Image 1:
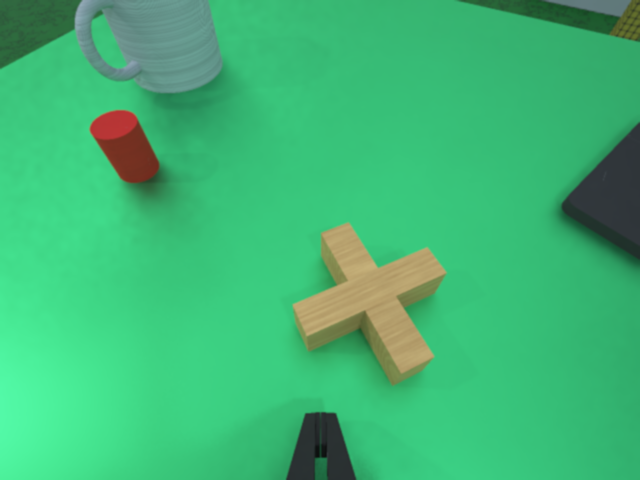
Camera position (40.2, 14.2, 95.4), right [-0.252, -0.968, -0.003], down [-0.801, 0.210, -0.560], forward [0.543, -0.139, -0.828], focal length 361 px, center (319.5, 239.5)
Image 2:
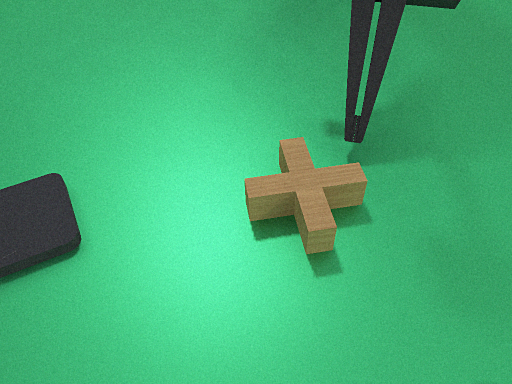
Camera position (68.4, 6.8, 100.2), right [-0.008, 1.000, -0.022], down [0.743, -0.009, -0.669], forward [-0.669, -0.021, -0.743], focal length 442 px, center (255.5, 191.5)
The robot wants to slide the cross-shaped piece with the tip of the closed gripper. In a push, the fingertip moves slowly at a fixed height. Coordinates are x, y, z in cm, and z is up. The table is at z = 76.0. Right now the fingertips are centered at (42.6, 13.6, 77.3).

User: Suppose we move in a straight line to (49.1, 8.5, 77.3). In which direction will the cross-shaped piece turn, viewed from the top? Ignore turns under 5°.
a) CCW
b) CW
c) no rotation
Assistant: c

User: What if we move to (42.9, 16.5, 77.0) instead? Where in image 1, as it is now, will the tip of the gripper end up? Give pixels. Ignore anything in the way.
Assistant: (258, 430)

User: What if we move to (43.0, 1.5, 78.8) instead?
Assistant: (566, 332)

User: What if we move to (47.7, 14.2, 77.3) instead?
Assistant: (285, 318)

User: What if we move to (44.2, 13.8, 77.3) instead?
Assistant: (308, 383)
